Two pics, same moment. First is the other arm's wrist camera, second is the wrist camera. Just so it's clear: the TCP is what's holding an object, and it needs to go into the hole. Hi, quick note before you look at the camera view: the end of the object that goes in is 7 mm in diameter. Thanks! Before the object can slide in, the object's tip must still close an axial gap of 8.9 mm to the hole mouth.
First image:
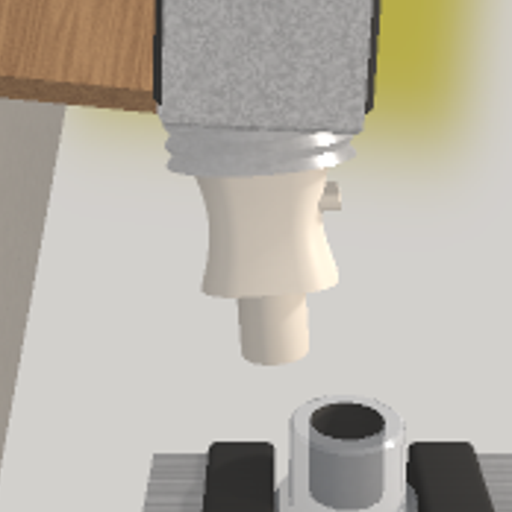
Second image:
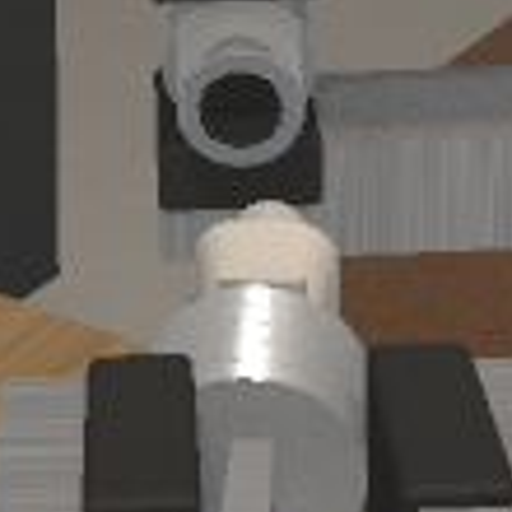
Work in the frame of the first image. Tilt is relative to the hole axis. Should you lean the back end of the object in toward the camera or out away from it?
toward

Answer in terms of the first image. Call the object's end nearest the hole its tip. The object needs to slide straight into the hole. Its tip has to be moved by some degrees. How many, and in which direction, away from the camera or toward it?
4 degrees, away from the camera.

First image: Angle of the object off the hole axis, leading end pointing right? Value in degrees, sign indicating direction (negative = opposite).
4

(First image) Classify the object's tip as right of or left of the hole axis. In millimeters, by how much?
left, 7.5 mm

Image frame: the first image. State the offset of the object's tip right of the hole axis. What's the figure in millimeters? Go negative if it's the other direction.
-7.5

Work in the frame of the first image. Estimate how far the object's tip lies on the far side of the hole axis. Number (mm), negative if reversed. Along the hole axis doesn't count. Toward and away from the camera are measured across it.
-2.8

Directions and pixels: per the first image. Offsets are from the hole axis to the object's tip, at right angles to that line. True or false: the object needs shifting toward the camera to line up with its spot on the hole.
False
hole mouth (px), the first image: (347, 420)
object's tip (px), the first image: (275, 352)
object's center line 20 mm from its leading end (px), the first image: (261, 162)
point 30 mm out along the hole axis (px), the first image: (351, 148)
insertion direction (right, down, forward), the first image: [0.00, 0.98, 0.19]
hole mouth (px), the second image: (240, 110)
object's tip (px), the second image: (270, 232)
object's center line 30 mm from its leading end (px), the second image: (253, 476)
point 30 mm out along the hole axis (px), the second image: (246, 292)
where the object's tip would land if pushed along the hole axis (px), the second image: (267, 182)
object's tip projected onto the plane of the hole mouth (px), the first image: (275, 432)

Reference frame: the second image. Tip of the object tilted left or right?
Right

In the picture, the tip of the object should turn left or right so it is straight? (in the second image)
left
